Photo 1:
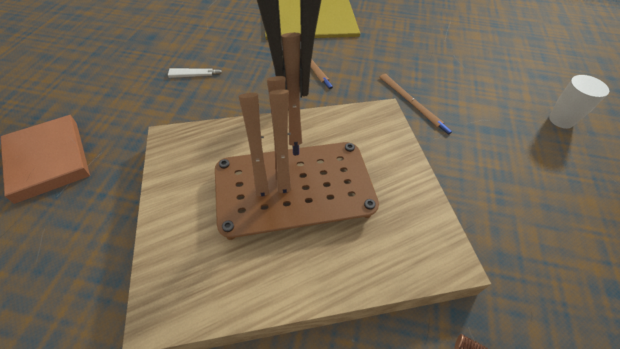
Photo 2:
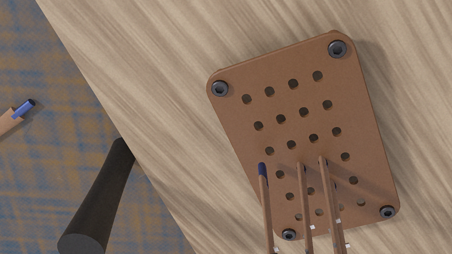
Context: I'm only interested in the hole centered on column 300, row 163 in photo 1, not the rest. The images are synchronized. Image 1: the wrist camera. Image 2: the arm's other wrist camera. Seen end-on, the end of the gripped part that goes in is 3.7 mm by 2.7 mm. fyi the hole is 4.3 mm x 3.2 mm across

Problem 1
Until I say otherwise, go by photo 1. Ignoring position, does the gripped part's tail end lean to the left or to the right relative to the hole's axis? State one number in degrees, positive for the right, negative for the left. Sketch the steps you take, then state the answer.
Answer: Tip at (296, 153)
50 mm back along its center line: (293, 85)
If it were straight, that would be at (295, 79)
The difference has a component of 2.4 px to the left
At about 2.28 px/mm, that's 2.4 / 2.28 = 1.1 mm
Its tail end leans asin(1.1 / 50) = 1° that way, so its tip points to the right
Answer: -1

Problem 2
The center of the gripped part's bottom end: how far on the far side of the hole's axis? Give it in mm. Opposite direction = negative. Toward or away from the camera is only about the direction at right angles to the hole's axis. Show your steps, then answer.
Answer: Photo 1: tip at (296, 153), hole at (300, 163)
Photo 2: tip at (261, 165), hole at (269, 151)
Let g be the gap along the axis, d the offset away from photo 1's camera, and s the offset to the right in photo 1
s ≈ -2.4 mm
In photo 1 it looks 5.6 mm out along the axis: 0.63 g + 0.78 d + 0.01 s = 5.6
In photo 2 it looks -2.9 mm across the axis (right is positive): -0.99 d - 0.16 s = -2.9
Solving: g = 4.8 mm, d = 3.3 mm
Answer: 3.3

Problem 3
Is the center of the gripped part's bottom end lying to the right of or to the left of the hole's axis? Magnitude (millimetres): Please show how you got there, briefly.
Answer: Tip at (296, 153), hole at (300, 163)
Gap along the axis ≈ 4.9 mm
Pushed straight in, it lands at (296, 159)
Its miss has a component of 4.3 px to the left
Scale that way ≈ 1.77 px/mm
Offset = 4.3 / 1.77 = 2.4 mm
Answer: Left, 2.4 mm

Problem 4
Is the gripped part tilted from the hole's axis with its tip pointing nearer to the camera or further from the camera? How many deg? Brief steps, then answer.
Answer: If it were straight, the gripped part would be seen about 41° from end-on
It's seen about 36° from end-on
Its tail end leans 41 - 36 = 5° nearer to the camera, so its tip points further from the camera
Answer: Further, 5°
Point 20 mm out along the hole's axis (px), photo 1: (300, 139)
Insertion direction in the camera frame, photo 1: [-0.02, 0.61, 0.80]
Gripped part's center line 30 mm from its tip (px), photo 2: (268, 227)
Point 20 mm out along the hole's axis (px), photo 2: (270, 187)
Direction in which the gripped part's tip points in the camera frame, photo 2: [0.00, -0.55, 0.83]
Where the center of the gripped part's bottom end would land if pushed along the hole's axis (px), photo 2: (262, 157)
